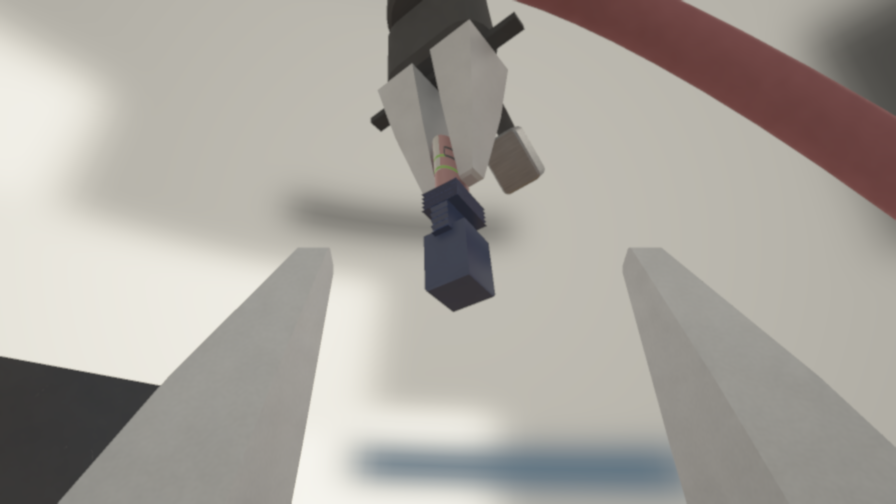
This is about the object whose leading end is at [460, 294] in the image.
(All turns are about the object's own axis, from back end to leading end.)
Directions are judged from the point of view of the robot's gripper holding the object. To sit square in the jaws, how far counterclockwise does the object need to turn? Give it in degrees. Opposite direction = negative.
-5
